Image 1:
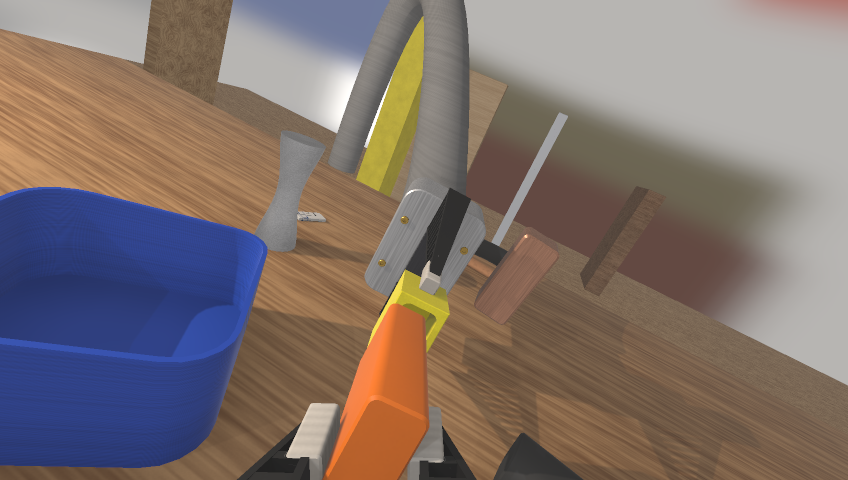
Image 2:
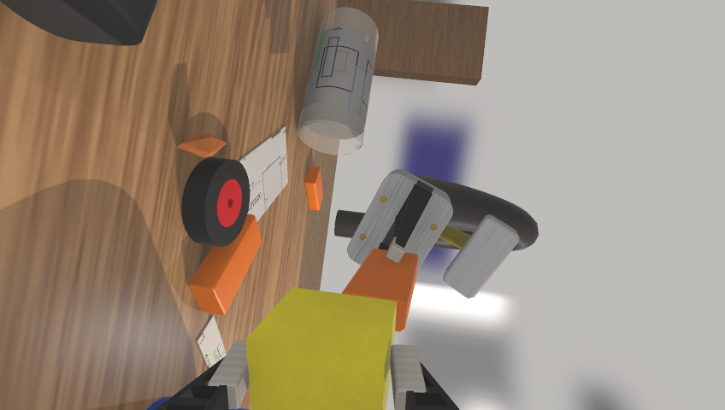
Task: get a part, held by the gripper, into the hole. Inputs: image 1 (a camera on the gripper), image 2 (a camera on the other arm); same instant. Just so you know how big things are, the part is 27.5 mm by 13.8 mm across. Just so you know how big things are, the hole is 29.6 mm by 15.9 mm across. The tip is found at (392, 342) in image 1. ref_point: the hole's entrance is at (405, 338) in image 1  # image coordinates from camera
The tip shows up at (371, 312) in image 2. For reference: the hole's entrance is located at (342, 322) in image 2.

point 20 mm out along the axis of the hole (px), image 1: (402, 366)
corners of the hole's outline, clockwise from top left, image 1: (404, 300), (439, 317), (406, 374), (372, 359)
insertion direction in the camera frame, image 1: [0.00, -0.22, 0.98]
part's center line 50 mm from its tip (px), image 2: (392, 264)
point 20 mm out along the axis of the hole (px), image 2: (356, 293)
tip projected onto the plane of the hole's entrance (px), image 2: (361, 344)
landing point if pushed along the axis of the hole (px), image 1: (396, 317)
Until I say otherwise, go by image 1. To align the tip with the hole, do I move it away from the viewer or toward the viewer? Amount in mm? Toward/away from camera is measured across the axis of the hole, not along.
away, 9 mm
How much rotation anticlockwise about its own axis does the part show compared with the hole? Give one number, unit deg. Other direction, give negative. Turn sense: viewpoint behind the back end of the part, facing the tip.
0
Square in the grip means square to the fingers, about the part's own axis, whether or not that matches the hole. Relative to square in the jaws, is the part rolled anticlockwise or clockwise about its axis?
clockwise
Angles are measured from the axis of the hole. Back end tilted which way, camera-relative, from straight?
Toward the camera.
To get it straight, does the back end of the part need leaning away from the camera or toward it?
Away from the camera
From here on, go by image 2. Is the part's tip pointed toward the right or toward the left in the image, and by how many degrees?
Toward the left, 4°
